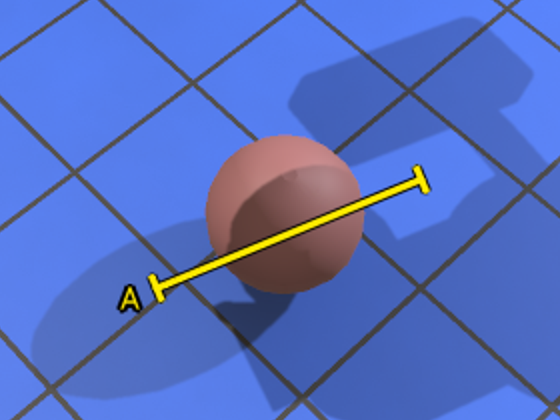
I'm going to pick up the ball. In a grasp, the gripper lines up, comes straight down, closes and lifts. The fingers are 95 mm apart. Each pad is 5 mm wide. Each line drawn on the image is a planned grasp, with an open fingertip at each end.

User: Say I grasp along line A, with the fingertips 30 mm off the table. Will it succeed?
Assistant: Yes.
